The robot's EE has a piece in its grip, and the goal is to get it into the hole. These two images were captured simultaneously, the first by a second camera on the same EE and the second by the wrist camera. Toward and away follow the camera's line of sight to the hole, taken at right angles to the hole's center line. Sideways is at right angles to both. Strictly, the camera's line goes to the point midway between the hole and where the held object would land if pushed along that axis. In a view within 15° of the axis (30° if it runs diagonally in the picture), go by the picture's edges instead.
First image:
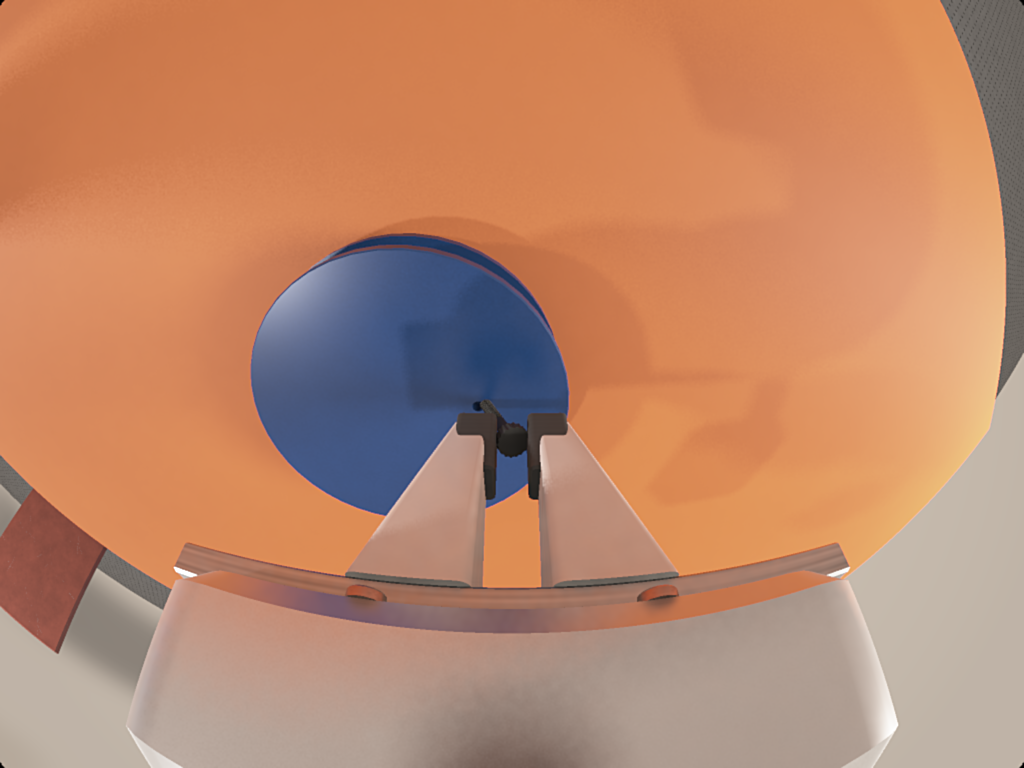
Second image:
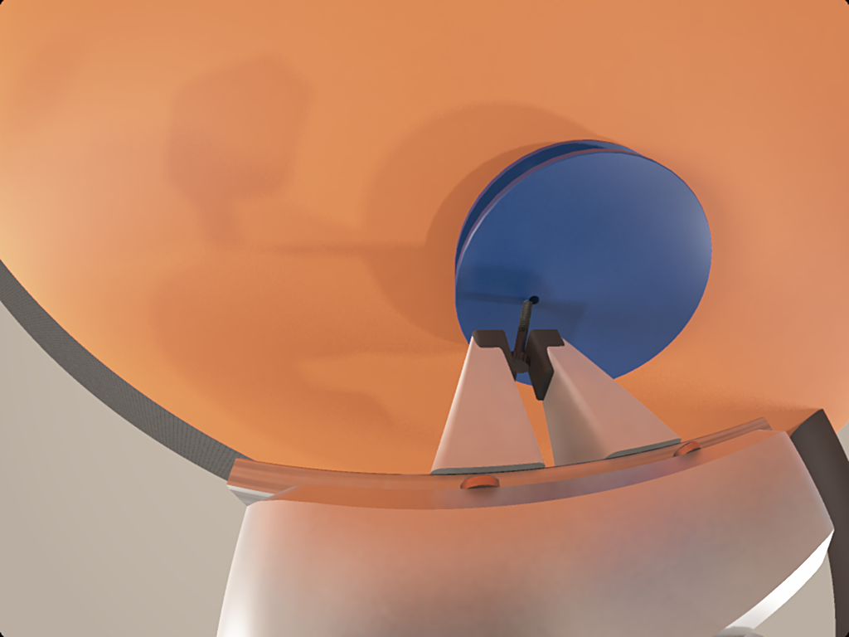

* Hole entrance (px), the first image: [478, 406]
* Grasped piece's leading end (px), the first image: [485, 404]
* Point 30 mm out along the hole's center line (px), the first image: [480, 494]
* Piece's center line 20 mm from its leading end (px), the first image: [510, 438]
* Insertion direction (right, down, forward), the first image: [-0.08, -0.54, 0.84]
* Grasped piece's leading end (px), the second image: [527, 303]
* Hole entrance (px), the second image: [534, 300]
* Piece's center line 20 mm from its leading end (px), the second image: [517, 359]
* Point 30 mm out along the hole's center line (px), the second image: [555, 377]
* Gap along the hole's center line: 0.6 mm
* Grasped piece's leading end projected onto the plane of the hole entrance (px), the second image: [527, 302]
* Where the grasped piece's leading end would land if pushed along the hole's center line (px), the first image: [485, 403]
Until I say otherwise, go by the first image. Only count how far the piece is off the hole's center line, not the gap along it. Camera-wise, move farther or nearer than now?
Farther
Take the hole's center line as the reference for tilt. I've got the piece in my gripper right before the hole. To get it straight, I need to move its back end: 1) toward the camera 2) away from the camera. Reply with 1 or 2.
2
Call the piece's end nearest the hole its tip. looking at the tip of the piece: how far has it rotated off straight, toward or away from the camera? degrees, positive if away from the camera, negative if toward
+13°
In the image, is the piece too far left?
No
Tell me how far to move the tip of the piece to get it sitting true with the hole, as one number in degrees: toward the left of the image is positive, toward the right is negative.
-14°
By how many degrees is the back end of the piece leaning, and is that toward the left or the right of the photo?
14°, toward the right.
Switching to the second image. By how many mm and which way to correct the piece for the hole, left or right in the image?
2.1 mm right
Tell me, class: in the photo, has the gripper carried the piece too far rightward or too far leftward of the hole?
It has carried it too far leftward.
